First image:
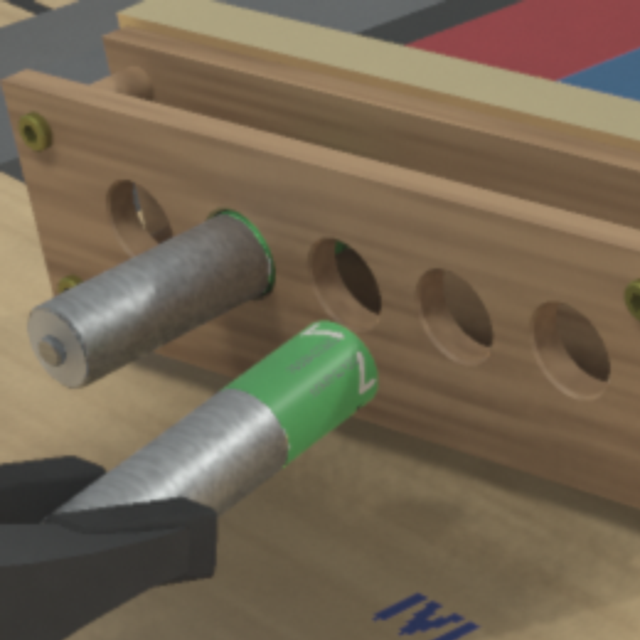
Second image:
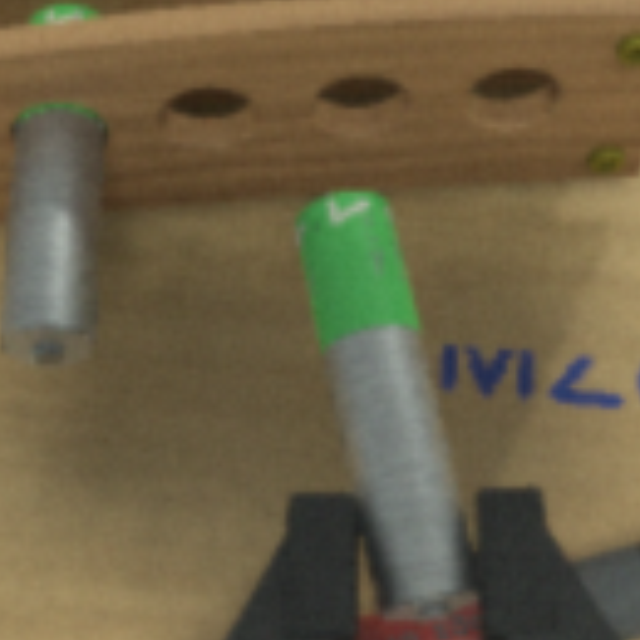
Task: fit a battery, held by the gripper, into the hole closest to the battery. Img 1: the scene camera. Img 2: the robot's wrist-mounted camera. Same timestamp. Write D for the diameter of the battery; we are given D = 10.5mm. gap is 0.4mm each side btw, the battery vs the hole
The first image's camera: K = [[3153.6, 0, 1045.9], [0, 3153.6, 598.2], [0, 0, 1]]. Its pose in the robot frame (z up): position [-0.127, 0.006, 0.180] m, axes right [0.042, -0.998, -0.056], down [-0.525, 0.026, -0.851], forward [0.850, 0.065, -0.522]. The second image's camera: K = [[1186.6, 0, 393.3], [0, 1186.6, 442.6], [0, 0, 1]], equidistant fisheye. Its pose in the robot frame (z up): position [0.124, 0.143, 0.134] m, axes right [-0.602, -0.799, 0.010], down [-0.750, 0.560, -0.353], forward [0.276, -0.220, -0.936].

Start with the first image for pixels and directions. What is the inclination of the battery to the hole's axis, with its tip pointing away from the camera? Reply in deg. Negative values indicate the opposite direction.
+5

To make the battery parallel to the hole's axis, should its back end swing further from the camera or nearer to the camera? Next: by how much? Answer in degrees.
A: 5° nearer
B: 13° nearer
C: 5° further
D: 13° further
C

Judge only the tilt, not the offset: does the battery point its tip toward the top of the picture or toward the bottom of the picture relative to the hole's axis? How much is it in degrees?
up, 6°

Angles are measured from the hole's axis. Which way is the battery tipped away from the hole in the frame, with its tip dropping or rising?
rising

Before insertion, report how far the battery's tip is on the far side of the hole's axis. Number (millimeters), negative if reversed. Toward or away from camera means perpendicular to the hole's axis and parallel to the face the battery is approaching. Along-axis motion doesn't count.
+3

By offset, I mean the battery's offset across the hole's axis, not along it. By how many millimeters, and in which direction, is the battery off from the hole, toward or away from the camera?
3 mm away from the camera
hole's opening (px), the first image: (453, 317)
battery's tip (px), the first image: (341, 361)
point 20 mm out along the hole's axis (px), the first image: (326, 389)
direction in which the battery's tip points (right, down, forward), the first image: [0.45, -0.52, 0.73]
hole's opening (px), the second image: (361, 107)
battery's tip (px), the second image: (341, 214)
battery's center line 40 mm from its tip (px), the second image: (422, 568)
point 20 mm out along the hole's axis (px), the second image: (373, 256)
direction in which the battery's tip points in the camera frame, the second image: [-0.21, -0.93, 0.31]
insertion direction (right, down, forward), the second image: [-0.08, -0.93, 0.35]
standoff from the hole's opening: 15 mm
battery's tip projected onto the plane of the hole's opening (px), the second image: (334, 108)
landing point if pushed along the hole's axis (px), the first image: (433, 310)
